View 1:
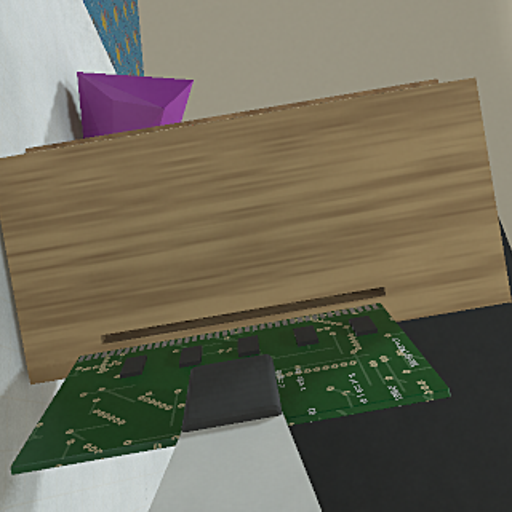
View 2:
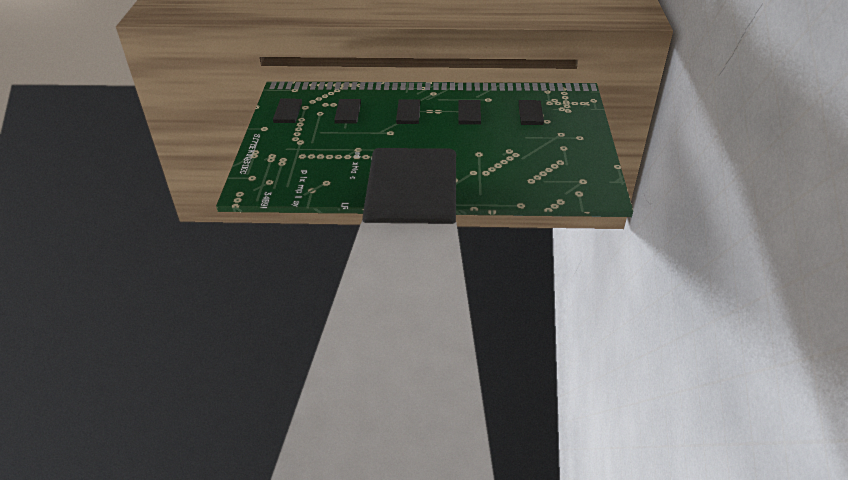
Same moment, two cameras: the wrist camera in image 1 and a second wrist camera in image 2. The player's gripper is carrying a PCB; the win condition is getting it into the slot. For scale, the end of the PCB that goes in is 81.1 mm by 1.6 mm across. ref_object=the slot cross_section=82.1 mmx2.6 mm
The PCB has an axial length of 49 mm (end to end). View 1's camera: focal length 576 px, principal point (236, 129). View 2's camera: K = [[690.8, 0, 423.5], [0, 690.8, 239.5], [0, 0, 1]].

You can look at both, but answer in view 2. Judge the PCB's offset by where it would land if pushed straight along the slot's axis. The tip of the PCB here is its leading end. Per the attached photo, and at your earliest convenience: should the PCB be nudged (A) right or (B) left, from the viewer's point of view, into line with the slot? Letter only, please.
B

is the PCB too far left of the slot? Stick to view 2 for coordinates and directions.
no
